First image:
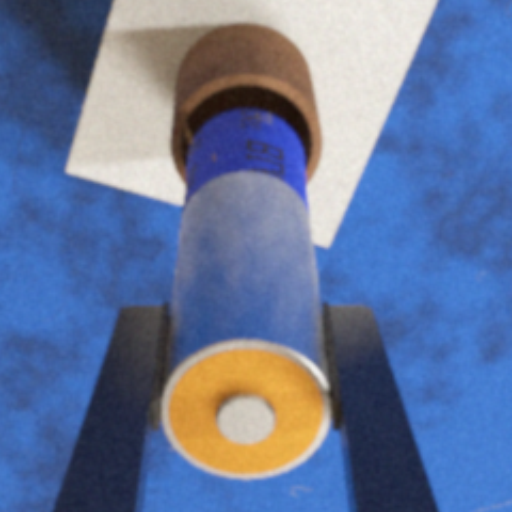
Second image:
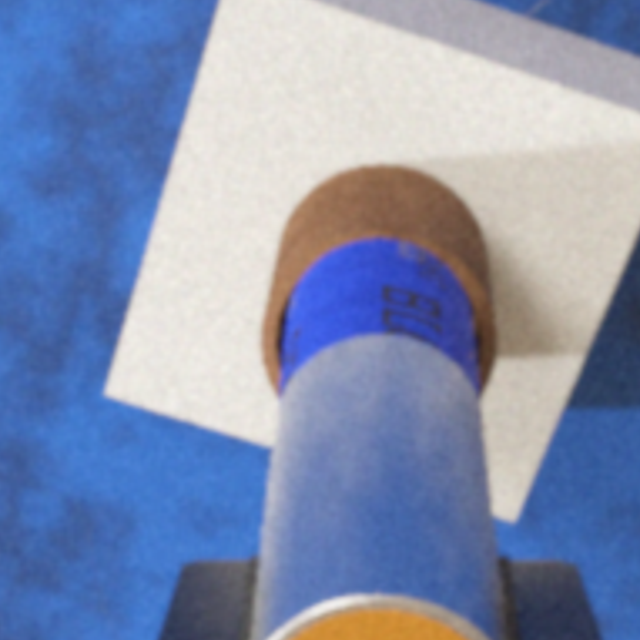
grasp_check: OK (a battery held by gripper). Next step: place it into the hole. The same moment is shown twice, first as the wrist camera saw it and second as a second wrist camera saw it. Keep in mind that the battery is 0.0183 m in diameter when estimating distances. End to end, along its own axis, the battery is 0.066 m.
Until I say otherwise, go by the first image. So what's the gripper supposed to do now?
Swing the battery's rear end 2° away from the camera, pivoting on its tip. Shift the battery 3 mm towards the camera. Then guide it straight in.
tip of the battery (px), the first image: (245,162)
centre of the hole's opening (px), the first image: (246,146)
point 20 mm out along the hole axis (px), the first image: (249,207)
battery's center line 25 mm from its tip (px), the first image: (245,236)
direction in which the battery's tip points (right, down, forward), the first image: [0.00, -0.48, 0.88]
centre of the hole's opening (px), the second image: (378,345)
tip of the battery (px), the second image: (379,322)
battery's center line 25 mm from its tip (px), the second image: (379,438)
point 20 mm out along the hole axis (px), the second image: (374,428)
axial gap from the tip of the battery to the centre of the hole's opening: 0 mm
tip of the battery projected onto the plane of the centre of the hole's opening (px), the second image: (379,321)
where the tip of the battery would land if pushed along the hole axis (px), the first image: (245,161)

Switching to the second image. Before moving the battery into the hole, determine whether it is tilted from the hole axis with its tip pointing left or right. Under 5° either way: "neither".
neither
